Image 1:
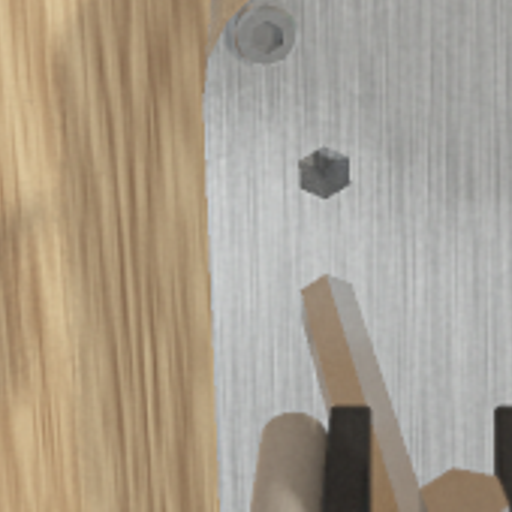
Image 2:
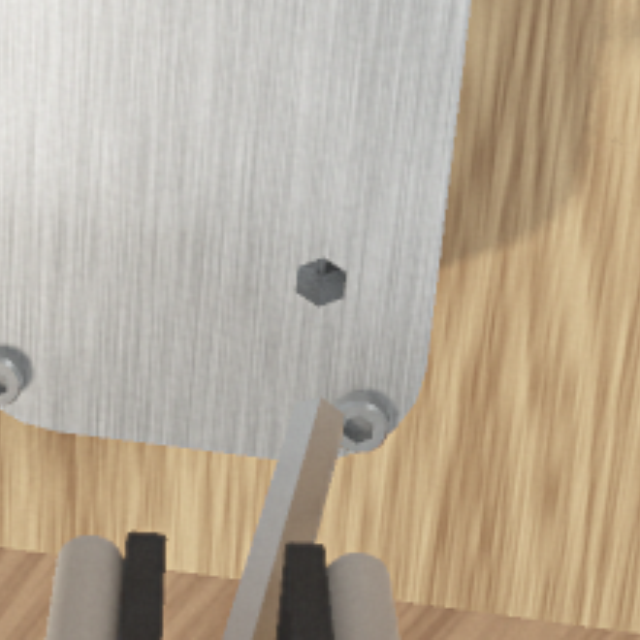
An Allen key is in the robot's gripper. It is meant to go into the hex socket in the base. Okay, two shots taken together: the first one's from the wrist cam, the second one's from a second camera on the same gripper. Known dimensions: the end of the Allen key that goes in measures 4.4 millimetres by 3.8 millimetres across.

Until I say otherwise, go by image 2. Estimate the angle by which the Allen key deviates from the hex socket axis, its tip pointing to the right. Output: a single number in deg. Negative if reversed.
7
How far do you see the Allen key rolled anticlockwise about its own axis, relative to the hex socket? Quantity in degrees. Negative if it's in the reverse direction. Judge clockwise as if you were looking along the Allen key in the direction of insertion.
0
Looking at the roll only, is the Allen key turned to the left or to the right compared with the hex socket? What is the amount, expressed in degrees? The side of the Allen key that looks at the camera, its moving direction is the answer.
0°
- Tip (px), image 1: (325, 298)
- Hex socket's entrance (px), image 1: (324, 173)
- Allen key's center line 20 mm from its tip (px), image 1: (378, 472)
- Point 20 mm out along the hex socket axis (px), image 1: (335, 302)
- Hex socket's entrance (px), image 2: (321, 282)
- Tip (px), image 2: (319, 419)
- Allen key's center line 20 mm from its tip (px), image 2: (267, 602)
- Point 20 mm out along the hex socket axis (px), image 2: (309, 421)
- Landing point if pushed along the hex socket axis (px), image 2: (329, 284)
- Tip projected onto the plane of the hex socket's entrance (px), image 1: (316, 172)
